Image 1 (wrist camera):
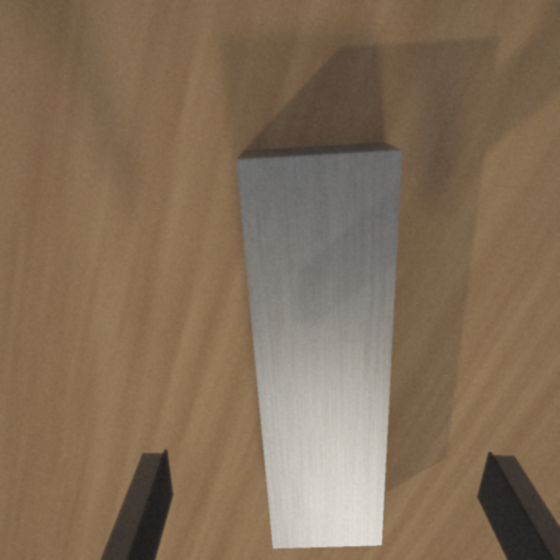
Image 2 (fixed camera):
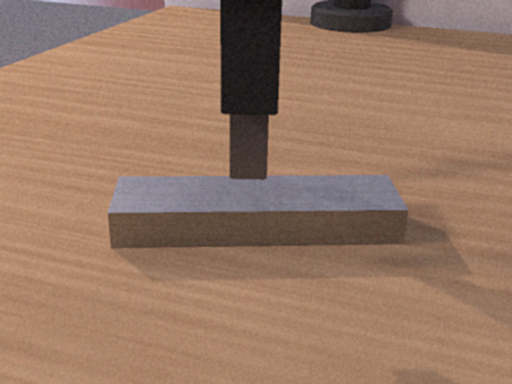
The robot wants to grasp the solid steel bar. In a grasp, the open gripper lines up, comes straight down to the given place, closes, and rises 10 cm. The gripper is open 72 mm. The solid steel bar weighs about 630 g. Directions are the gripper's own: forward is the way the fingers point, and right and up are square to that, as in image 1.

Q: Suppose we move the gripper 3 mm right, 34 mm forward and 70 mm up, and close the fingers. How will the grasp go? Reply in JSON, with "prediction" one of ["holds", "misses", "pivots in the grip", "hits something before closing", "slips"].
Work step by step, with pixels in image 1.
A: Open fingertips: [189, 141] and [490, 141]
Their height above the table: 8 mm
Way in: clear.
The fingers overlap it by 10 mm from their tips.
Width at the pads: 36 mm
Once gripped, the pads press on it head-on.
Weight: about 630 g
Center of mass: [321, 373], 63 mm horizontally from the middle of where it's gripped
That's more twist than the pads can resist.
Answer: {"prediction": "pivots in the grip"}

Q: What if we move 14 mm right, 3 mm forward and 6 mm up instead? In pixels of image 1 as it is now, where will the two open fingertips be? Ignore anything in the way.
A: [231, 445] and [543, 447]

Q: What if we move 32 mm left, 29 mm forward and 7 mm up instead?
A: [82, 373] and [332, 375]
